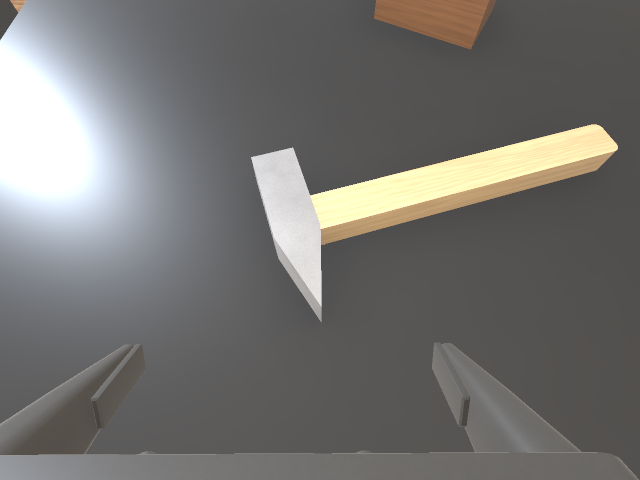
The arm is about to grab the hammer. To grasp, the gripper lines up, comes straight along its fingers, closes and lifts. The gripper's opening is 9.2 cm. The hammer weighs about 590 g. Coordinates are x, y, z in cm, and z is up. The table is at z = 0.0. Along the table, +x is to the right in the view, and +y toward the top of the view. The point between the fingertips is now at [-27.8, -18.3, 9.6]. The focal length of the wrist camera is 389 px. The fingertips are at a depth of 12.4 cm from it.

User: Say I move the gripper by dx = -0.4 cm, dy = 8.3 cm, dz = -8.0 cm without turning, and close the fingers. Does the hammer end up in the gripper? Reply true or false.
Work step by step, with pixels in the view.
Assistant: Open fingertips: [220, 242] and [373, 241]
Their height above the table: 1.6 cm
Way in: clear.
The fingers overlap it by 2.2 cm from their tips.
Width at the pads: 2.8 cm
Once gripped, the pads press on it about 10° from head-on.
Weight: about 590 g
Center of mass: [312, 214]
The pads can hold that.
Answer: true
